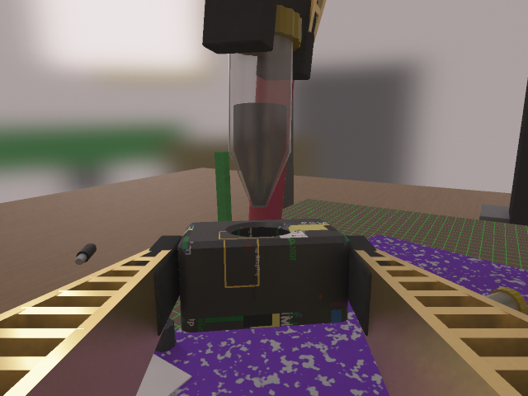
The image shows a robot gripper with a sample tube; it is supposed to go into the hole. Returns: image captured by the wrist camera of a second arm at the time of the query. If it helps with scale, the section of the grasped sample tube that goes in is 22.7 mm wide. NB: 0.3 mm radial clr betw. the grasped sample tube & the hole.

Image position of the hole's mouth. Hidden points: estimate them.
[260, 228]
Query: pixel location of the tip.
[259, 206]
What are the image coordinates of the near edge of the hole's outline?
[260, 235]
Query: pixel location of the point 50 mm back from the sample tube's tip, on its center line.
[260, 68]
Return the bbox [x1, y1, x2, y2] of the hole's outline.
[230, 222, 290, 235]
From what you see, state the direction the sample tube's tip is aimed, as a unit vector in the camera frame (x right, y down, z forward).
[-0.01, 0.99, 0.12]
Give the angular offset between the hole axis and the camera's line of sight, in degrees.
77.5°
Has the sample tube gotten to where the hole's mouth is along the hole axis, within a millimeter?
No
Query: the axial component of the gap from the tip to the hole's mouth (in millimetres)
9.0 mm
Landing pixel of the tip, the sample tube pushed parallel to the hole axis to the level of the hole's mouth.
[259, 230]
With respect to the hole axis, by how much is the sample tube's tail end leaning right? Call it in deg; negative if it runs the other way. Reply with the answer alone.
1.3
